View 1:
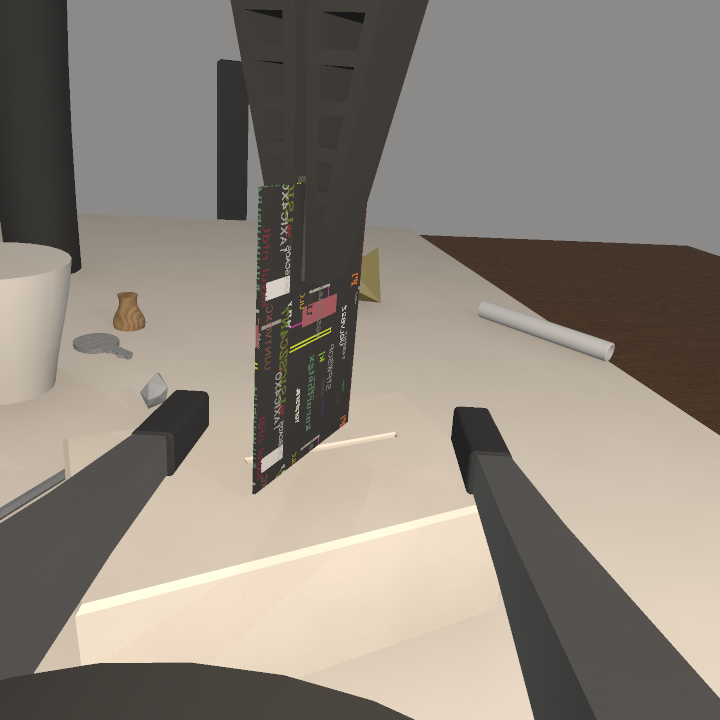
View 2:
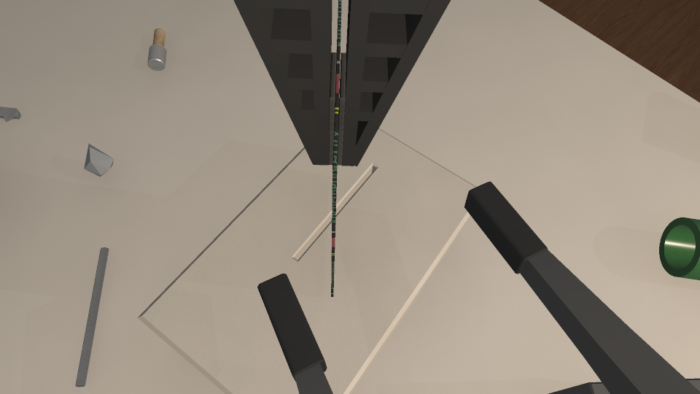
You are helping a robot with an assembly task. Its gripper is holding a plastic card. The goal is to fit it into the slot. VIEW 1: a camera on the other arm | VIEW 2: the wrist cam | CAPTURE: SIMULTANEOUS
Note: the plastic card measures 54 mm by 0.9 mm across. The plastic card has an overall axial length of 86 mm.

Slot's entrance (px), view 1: (326, 446)
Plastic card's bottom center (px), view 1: (305, 454)
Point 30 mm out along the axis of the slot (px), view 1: (332, 366)
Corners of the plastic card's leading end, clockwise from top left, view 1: (255, 491), (343, 423), (345, 423), (257, 492)
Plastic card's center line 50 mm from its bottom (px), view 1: (314, 307)
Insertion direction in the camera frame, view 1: [-0.09, 0.92, 0.39]
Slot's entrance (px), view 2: (337, 209)
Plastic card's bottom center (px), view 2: (334, 231)
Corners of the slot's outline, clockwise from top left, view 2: (372, 165), (376, 167), (298, 258), (294, 256)
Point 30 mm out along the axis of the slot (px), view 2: (340, 169)
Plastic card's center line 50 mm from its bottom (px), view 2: (335, 160)
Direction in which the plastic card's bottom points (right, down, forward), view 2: [-0.04, 0.49, 0.87]
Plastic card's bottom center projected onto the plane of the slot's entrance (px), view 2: (334, 233)
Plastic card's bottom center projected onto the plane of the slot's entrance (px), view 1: (305, 460)

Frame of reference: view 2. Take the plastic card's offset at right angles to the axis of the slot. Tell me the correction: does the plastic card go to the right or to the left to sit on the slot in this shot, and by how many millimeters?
To the right, 0.9 millimeters

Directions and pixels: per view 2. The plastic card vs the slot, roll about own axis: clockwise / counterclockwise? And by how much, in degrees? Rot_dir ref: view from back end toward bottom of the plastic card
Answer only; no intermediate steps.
Counterclockwise, 35.4°

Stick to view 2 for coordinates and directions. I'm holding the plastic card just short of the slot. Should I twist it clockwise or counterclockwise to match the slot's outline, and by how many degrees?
Clockwise, 35.4 degrees.

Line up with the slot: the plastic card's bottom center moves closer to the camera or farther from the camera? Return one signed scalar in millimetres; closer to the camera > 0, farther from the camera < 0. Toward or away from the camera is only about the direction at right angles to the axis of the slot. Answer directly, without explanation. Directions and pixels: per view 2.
-11.4

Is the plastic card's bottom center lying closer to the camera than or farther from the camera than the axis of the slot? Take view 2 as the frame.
Closer

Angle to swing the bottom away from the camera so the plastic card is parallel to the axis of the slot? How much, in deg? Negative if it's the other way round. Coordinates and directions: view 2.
+0.5
